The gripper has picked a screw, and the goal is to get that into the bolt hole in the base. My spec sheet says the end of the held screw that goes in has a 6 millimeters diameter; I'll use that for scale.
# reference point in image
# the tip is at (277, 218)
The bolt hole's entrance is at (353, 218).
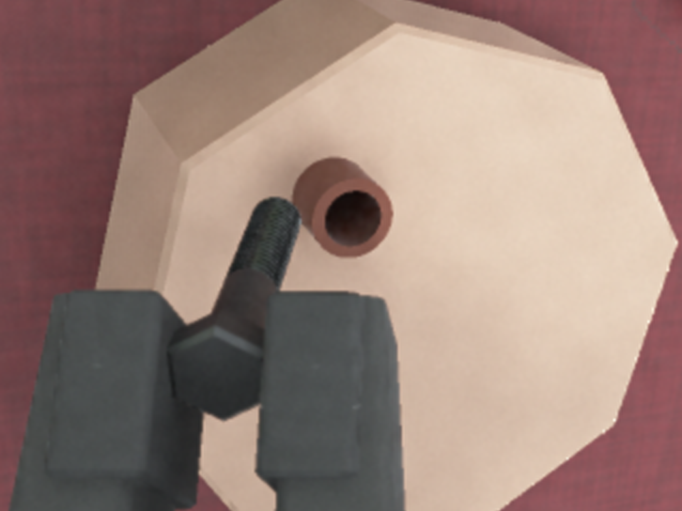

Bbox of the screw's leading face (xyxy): [252, 196, 301, 239]
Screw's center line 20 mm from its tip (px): (246, 302)
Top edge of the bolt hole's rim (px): (351, 191)
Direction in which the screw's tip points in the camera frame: [-0.02, -0.49, 0.87]
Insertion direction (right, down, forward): [-0.44, -0.39, 0.81]
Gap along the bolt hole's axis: 5.0 mm
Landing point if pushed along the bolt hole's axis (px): (265, 204)
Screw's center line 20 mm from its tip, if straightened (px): (329, 283)
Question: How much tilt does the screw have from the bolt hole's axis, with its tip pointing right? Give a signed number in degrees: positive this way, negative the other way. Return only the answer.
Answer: 25
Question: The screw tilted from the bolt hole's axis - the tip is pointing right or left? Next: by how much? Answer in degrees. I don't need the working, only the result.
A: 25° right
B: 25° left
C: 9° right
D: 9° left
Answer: A
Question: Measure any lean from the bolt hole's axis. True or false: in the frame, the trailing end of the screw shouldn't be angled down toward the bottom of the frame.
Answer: True
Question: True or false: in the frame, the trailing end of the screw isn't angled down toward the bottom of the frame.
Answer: False
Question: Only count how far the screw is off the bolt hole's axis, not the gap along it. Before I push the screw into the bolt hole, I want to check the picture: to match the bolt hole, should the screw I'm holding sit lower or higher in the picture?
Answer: lower
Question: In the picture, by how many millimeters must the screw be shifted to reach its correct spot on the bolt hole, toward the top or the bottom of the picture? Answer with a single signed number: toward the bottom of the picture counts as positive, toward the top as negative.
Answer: +3.9 mm
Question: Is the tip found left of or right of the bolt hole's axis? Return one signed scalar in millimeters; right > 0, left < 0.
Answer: -10.9
